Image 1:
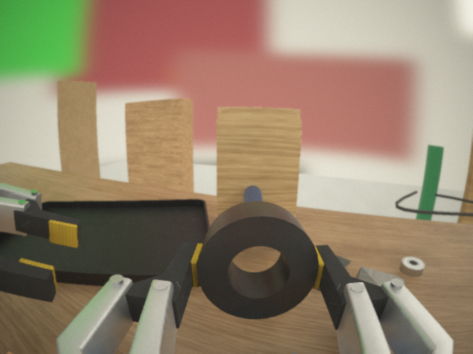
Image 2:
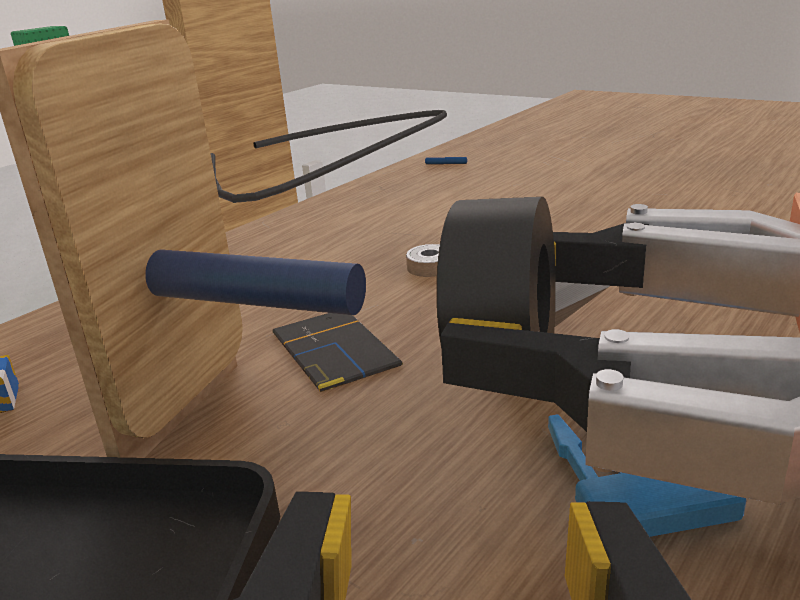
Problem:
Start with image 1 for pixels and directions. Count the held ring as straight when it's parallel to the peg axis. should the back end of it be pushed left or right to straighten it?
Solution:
left
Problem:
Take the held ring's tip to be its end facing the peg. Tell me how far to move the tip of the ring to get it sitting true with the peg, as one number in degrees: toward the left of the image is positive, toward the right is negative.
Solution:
-3°
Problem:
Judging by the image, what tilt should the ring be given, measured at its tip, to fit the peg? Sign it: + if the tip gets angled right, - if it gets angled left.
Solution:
3°
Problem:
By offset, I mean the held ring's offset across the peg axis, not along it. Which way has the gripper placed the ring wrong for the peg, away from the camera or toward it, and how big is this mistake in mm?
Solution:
Toward the camera, 2.0 mm.
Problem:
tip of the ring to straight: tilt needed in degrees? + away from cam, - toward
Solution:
-4°
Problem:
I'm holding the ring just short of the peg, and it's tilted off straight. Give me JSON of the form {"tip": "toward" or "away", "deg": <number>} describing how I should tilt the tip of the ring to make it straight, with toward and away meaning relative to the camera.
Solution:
{"tip": "toward", "deg": 4}
